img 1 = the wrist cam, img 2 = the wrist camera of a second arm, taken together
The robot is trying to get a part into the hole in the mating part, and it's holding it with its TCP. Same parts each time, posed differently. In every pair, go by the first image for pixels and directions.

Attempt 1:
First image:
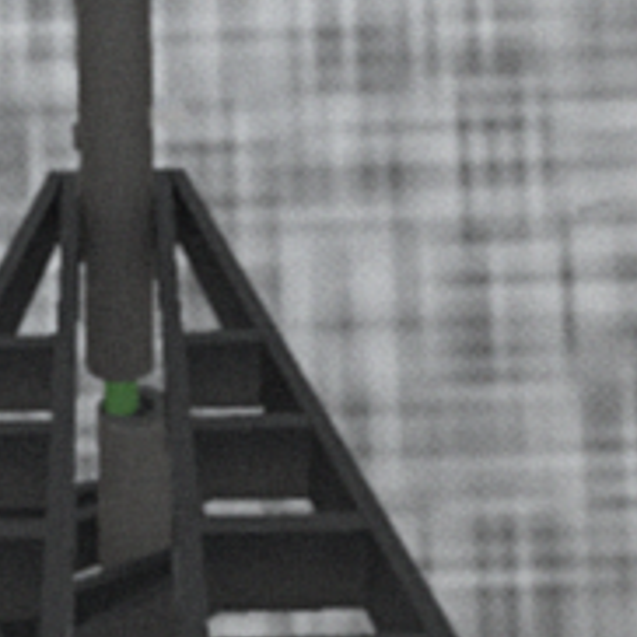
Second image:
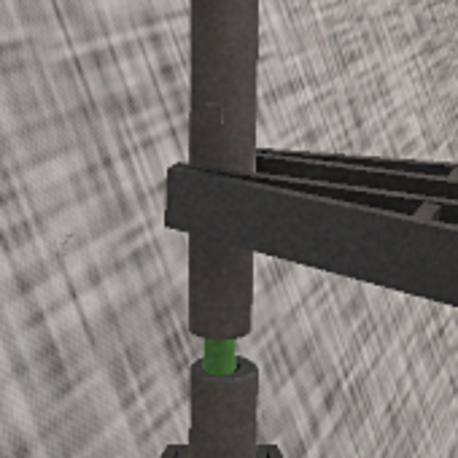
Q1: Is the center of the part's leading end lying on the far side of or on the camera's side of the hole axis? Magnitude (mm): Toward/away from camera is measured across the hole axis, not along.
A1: 0 mm
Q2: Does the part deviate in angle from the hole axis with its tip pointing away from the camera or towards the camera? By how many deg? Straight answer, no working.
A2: 0.0°
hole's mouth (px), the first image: (135, 405)
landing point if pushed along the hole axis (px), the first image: (120, 405)

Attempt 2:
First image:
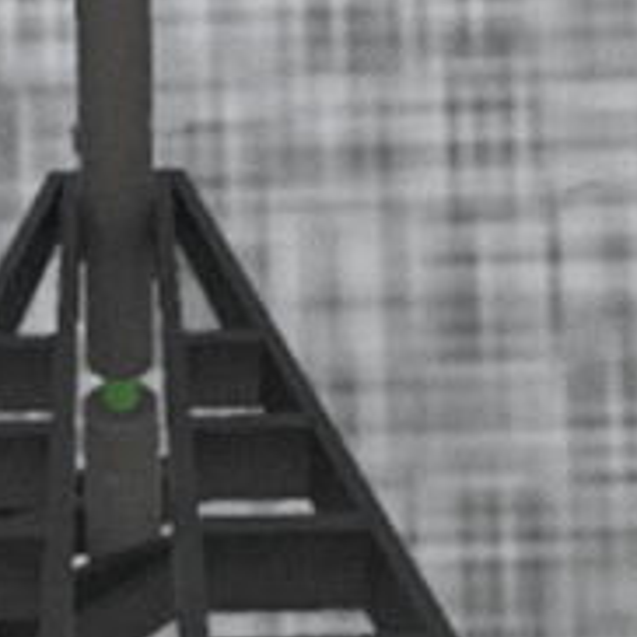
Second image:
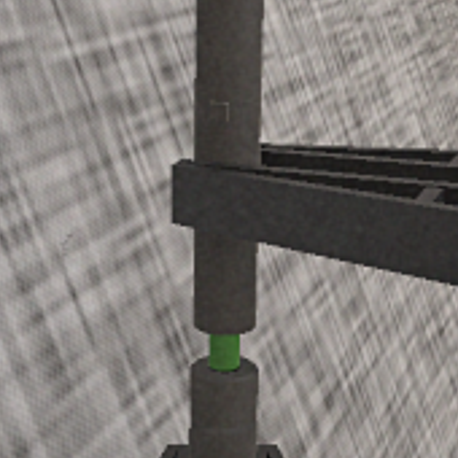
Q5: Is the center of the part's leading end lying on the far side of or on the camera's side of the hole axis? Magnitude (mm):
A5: 0 mm
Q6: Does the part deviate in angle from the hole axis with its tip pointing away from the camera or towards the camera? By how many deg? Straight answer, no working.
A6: 0.0°
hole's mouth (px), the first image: (120, 401)
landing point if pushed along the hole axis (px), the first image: (120, 401)
